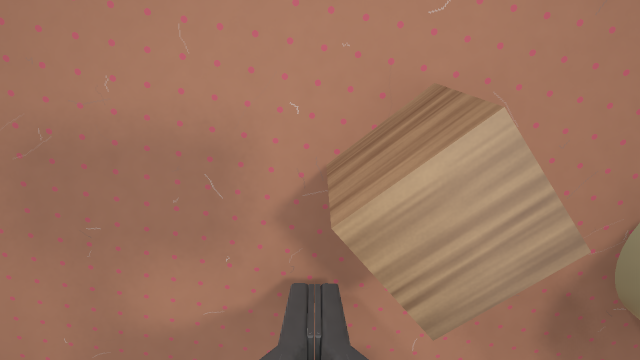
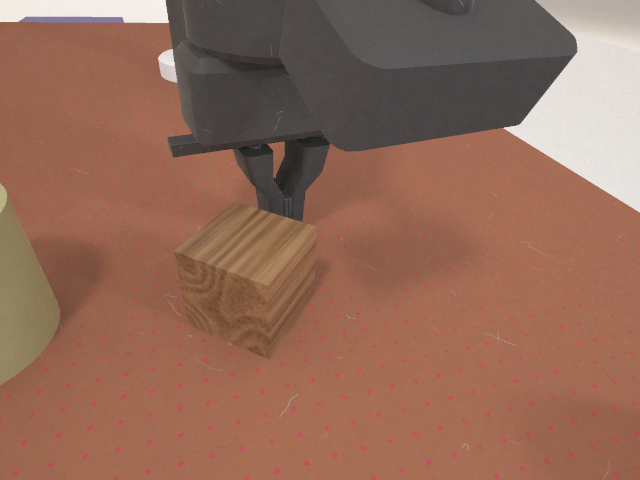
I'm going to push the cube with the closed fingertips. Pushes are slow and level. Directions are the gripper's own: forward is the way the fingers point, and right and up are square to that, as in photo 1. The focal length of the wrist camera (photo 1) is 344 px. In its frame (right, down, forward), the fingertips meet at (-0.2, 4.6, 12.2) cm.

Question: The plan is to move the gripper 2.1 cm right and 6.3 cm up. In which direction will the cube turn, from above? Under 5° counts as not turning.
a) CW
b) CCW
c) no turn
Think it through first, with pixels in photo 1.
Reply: The push goes from (314, 310) to (390, 137).
In photo 1, it goes mostly up.
The center of mass is at (433, 200). Projected to the push's height, it's at (420, 182).
The push's line passes left of the center of mass.
Pushing up, left of the center of mass, turns it clockwise.
Answer: a
